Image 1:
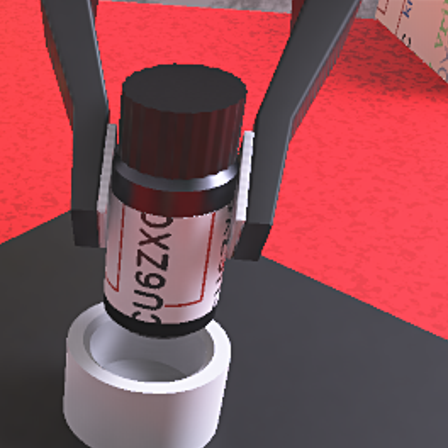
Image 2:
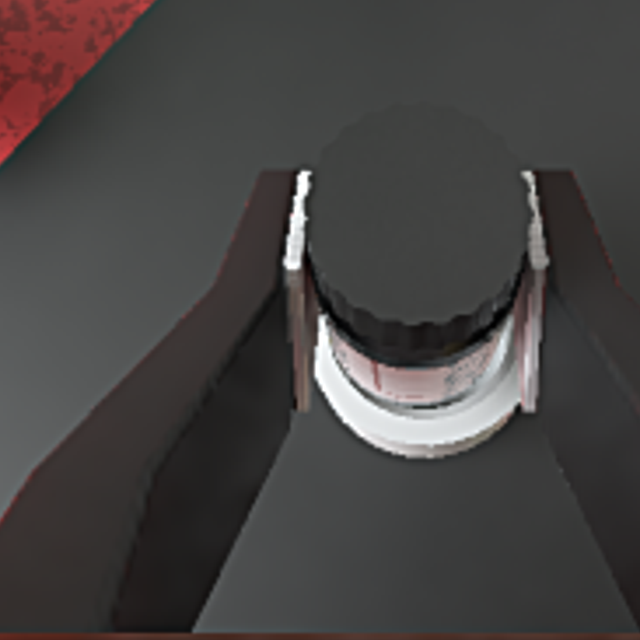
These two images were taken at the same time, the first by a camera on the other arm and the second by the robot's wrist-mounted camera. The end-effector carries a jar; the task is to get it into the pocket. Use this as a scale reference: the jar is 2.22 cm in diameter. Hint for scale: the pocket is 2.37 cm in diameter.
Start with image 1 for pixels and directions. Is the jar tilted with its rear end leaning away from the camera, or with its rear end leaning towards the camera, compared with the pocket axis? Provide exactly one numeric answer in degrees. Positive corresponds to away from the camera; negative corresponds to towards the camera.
-0.8
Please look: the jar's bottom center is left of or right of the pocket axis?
Right
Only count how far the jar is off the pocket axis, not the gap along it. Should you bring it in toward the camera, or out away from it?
In toward the camera
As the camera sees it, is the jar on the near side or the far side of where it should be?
the far side
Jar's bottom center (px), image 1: (158, 312)
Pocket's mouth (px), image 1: (148, 342)
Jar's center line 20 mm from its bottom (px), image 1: (168, 225)
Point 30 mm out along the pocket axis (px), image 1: (164, 212)
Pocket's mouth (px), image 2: (424, 316)
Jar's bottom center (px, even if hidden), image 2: (414, 319)
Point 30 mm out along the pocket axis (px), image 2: (424, 261)
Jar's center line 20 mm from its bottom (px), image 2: (416, 281)
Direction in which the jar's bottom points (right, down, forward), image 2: [-0.01, 0.43, 0.90]
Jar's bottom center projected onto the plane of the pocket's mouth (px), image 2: (415, 329)
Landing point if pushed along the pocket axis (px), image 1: (155, 337)
